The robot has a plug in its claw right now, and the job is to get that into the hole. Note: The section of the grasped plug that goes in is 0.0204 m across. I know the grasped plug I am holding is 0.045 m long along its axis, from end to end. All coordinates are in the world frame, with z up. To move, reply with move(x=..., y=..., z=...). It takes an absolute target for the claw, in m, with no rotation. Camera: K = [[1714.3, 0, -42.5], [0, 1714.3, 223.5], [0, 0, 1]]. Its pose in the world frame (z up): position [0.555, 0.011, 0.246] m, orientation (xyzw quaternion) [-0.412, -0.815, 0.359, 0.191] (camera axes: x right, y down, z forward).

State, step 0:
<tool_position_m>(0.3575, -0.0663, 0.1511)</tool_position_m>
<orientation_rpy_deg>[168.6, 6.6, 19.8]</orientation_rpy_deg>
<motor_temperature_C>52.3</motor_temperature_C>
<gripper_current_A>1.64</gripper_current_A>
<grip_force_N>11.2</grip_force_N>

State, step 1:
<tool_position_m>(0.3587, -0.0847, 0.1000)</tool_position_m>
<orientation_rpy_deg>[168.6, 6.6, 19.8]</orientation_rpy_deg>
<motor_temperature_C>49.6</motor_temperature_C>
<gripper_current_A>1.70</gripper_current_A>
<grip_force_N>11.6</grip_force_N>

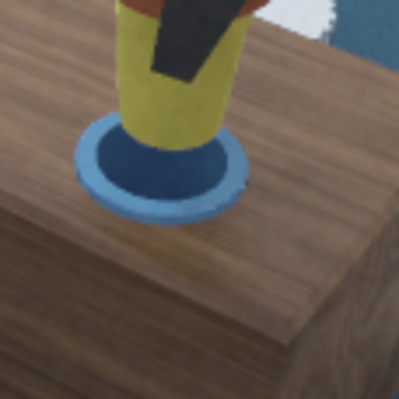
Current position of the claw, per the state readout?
(0.3587, -0.0847, 0.1000)
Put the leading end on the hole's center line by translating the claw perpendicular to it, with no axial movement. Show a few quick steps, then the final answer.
Now at (0.3587, -0.0847, 0.1000)
Move by (0.0059, 0.0023, 0.0000)
x: 0.3587 + 0.0059 = 0.3646
y: -0.0847 + 0.0023 = -0.0824
z: 0.1000 + 0.0000 = 0.1000
Answer: move(x=0.3646, y=-0.0824, z=0.1000)
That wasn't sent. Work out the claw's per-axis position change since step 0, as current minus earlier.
(0.0012, -0.0184, -0.0511)
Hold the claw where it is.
move(x=0.3587, y=-0.0847, z=0.1000)
